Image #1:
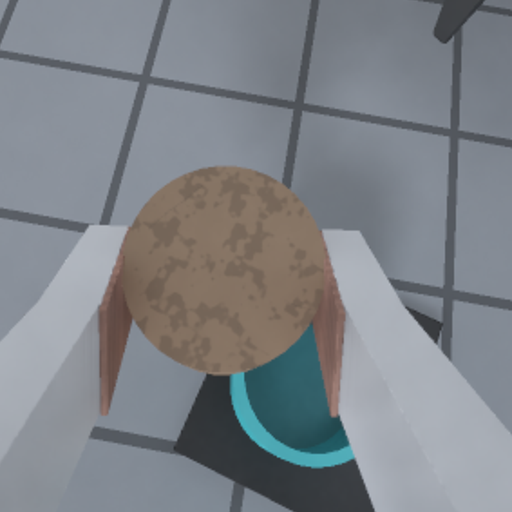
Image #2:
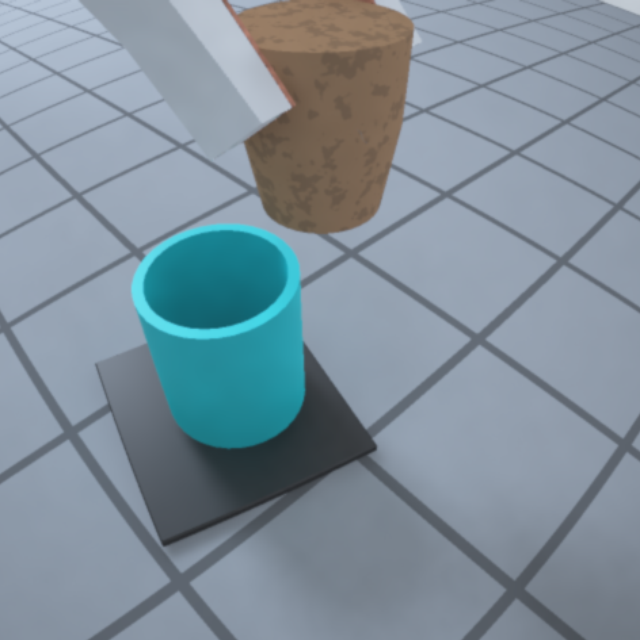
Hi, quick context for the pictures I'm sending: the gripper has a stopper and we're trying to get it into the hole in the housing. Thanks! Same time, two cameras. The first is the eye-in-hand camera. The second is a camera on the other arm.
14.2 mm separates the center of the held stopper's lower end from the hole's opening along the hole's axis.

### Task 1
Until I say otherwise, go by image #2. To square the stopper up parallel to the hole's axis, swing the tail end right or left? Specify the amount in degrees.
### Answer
0°
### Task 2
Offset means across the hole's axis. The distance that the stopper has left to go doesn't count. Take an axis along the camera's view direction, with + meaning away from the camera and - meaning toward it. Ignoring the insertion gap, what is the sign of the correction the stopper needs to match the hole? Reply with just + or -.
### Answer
-
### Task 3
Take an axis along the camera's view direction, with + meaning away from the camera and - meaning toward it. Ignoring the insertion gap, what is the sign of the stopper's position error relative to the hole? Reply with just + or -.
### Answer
+
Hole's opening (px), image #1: (315, 373)
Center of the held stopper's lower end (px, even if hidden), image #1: (223, 301)
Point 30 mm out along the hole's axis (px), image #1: (335, 361)
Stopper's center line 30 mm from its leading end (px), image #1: (224, 274)
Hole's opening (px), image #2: (214, 275)
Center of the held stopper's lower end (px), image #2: (321, 197)
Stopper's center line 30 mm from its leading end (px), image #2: (319, 69)
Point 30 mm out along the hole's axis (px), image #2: (195, 159)
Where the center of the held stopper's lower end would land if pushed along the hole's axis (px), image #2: (321, 248)
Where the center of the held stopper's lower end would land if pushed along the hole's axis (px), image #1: (223, 311)
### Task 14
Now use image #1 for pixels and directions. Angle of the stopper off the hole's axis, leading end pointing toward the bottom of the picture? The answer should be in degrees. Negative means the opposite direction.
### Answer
0
